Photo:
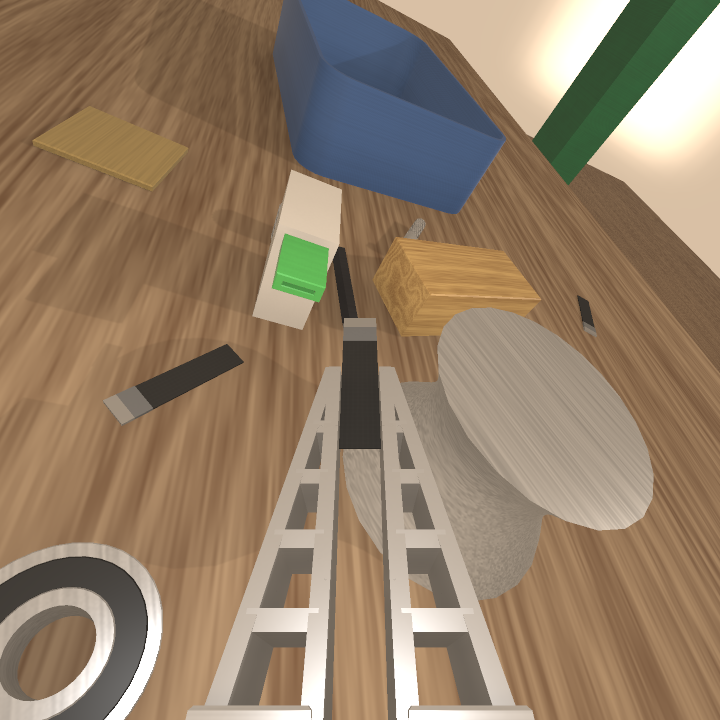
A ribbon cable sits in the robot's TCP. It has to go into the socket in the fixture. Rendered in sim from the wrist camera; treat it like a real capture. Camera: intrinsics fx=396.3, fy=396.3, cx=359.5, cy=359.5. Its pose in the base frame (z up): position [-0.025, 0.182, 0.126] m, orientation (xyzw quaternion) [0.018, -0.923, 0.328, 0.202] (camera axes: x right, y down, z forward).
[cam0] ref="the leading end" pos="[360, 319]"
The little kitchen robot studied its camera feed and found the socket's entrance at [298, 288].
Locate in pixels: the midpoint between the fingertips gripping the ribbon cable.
[359, 378]
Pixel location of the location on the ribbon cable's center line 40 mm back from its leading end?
[360, 426]
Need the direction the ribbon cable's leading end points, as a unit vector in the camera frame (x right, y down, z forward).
[0.00, -0.75, 0.66]
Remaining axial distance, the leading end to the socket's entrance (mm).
9 mm
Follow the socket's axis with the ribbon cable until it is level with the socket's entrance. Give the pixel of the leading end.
[359, 299]
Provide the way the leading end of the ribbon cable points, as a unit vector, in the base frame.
[-0.12, -0.99, -0.02]
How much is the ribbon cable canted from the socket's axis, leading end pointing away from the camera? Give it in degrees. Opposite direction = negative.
+1
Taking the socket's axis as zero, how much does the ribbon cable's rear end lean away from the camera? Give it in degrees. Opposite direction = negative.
-1
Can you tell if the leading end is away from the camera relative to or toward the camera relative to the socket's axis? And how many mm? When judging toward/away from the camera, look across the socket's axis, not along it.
away, 3 mm
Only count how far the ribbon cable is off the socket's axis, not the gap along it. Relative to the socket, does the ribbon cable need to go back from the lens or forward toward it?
Forward toward the lens, 3 mm.
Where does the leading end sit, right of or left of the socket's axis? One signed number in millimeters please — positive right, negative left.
+21
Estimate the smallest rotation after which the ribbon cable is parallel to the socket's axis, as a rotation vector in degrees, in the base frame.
[-1, 0, 1]
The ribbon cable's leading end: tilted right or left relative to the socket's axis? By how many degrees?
0°
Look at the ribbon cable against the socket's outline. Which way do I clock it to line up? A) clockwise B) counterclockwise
A
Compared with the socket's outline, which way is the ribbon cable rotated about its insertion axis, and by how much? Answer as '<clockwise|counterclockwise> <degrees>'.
counterclockwise 23
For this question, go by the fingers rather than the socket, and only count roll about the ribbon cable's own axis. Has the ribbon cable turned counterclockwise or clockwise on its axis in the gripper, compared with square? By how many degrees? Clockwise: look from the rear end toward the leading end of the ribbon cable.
0°
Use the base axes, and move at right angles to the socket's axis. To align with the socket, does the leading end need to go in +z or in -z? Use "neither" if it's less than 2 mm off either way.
-z
